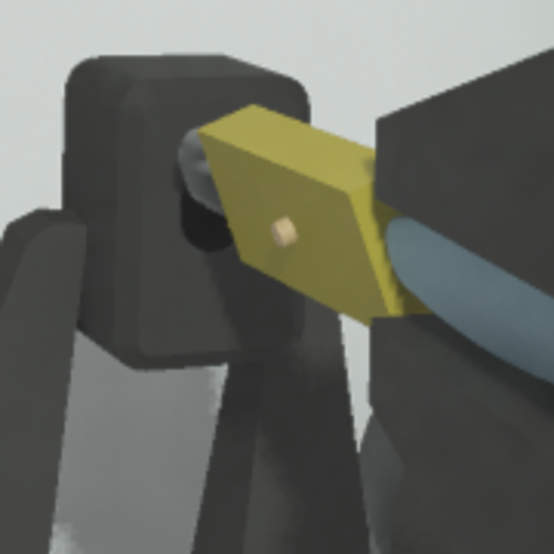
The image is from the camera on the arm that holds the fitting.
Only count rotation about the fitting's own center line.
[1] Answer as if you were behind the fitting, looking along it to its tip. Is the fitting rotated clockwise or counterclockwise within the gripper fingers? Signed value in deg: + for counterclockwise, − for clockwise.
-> +21.3
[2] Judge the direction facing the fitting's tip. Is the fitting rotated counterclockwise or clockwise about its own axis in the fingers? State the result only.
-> Clockwise
